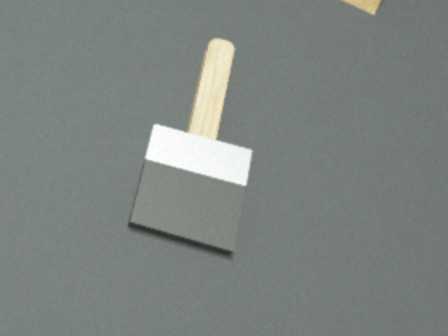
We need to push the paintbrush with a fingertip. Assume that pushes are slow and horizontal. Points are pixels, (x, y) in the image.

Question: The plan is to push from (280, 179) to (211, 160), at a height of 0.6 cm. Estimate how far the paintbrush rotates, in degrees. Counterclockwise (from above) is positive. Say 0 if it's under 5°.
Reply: 0
